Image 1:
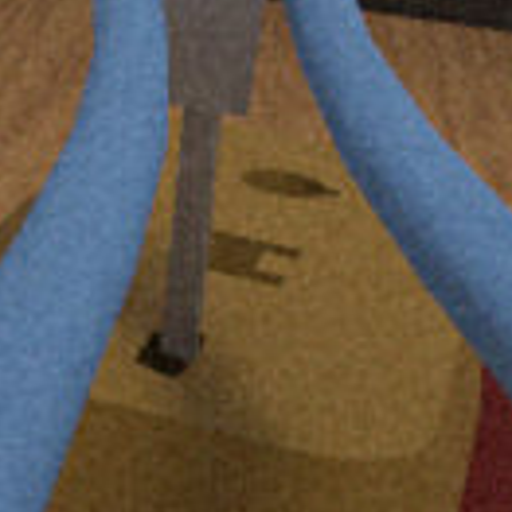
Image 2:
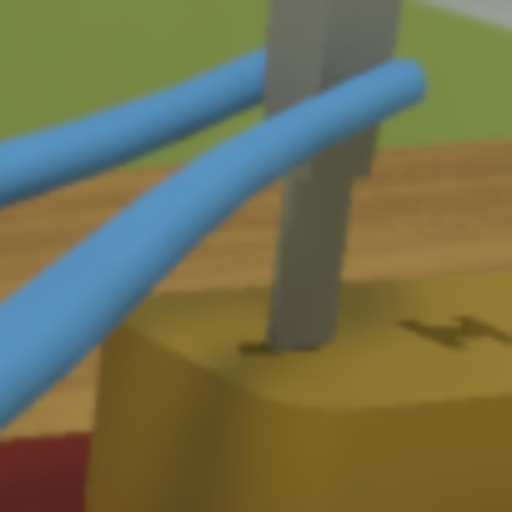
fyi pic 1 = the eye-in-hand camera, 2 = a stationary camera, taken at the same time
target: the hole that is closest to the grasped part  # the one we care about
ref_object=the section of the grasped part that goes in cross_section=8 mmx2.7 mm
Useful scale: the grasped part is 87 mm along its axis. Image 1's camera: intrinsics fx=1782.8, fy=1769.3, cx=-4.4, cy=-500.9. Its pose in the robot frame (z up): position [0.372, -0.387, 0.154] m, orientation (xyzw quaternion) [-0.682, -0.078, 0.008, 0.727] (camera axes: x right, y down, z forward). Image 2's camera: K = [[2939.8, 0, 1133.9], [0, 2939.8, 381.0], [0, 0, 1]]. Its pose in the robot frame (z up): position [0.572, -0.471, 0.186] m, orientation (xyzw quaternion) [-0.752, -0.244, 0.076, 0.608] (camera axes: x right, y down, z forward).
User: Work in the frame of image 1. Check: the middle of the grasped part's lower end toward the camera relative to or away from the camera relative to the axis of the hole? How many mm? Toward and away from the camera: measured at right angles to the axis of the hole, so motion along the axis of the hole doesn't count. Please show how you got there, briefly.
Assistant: Image 1: bottom at (181, 339), hole at (168, 349)
Image 2: bottom at (295, 345), hole at (275, 346)
Let g be the gap along the axis, d the offset away from image 1's camera, and s the offset to the right in image 1
s ≈ 0.9 mm
In image 1 it looks 0.9 mm out along the axis: 0.93 g + 0.37 d = 0.9
In image 2 it looks 2.0 mm across the axis (right is positive): 0.68 d + 0.73 s = 2.0
Solving: g = 0.2 mm, d = 2.0 mm
Answer: 2.0 mm away
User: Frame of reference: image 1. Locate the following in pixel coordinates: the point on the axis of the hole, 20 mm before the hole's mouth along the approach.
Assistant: (194, 76)
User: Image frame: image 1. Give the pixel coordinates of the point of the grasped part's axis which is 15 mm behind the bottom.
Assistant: (200, 136)
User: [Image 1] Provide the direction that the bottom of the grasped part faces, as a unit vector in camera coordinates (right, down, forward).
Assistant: [-0.10, 0.99, -0.06]
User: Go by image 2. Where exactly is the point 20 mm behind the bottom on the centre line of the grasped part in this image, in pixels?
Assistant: (318, 152)
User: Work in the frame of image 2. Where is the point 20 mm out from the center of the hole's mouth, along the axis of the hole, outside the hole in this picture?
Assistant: (297, 153)
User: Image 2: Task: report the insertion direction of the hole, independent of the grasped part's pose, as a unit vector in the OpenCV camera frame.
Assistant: [-0.18, 0.95, 0.25]
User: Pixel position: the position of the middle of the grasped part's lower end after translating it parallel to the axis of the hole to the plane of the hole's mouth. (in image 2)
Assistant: (295, 346)
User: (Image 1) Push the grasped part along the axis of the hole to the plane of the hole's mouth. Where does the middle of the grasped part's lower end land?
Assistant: (181, 341)
